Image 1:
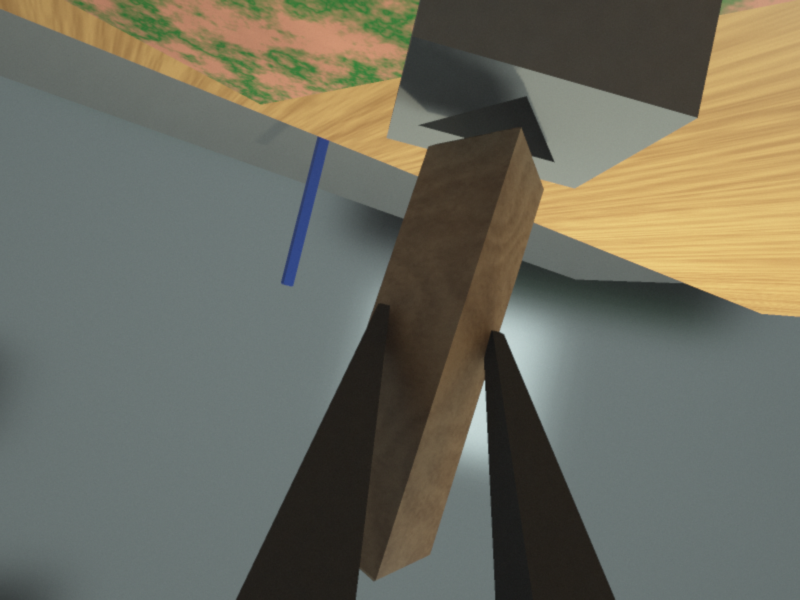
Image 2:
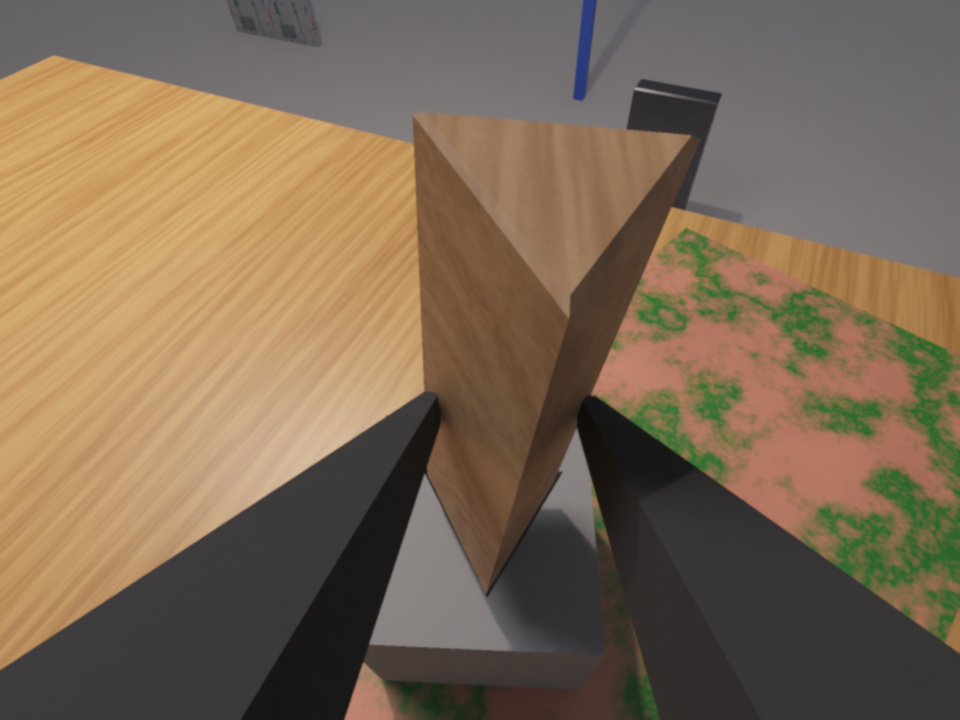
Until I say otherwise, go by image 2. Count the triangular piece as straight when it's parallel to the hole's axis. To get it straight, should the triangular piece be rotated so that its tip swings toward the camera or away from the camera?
Toward the camera
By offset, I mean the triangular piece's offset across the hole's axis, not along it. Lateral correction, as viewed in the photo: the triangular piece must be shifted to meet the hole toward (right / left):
Right
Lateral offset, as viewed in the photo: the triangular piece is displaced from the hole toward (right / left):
Left
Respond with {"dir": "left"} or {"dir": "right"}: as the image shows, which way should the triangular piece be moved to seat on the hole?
{"dir": "right"}
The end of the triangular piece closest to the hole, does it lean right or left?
It leans left.
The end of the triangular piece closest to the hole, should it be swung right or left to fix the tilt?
It should be swung right.
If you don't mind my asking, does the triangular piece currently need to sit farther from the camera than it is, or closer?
farther
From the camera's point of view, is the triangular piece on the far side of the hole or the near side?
The near side
